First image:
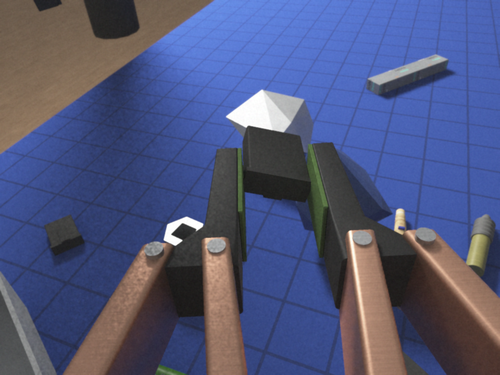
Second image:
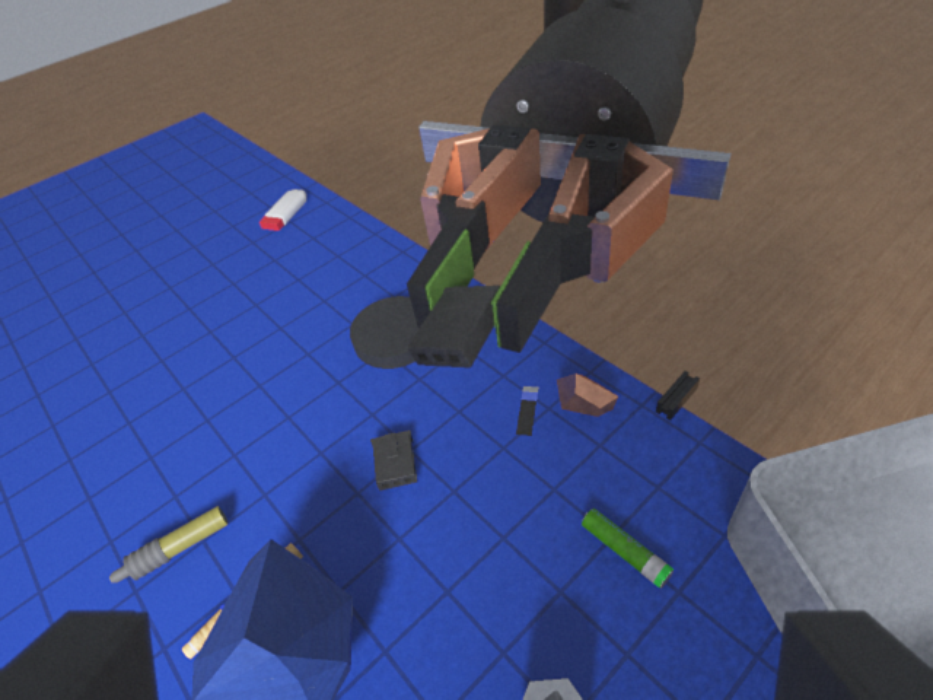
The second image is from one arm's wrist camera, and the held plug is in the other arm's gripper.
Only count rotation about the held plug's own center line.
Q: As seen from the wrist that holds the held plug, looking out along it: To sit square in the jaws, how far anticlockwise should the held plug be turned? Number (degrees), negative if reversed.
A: +17
